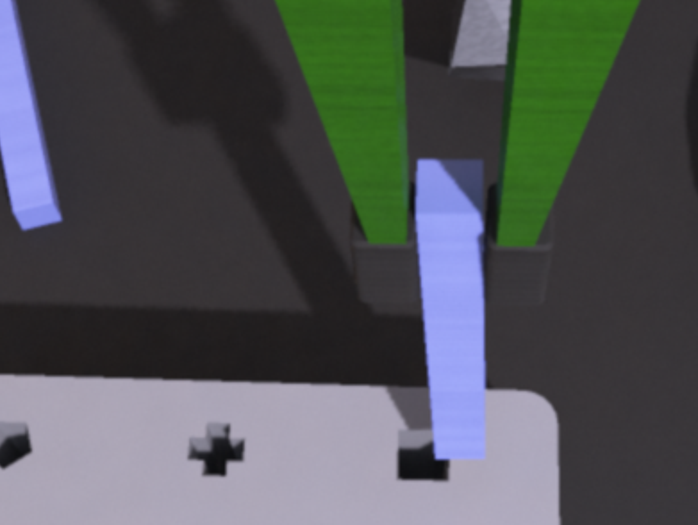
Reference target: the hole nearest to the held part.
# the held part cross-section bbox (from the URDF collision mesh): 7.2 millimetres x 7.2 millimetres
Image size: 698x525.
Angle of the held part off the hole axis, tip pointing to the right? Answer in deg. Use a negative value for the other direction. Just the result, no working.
+5

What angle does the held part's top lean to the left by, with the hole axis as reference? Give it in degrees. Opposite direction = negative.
+5

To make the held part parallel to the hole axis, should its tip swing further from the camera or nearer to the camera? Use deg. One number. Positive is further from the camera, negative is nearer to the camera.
+8

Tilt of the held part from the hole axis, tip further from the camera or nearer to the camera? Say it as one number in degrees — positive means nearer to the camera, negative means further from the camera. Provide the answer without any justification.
+8

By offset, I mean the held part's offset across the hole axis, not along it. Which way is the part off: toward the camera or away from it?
Away from the camera, 1.2 mm.

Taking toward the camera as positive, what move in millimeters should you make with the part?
1.2 mm

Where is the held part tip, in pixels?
(460,436)

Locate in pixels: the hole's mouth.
(423,455)

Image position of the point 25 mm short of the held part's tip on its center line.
(456,354)

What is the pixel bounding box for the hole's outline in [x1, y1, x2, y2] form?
[396, 429, 450, 481]

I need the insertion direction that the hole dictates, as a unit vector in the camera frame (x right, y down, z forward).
[-0.04, 0.40, 0.91]

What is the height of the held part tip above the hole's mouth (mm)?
7.8

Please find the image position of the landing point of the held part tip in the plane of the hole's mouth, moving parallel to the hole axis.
(457,451)

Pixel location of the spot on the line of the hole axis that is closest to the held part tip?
(424,440)
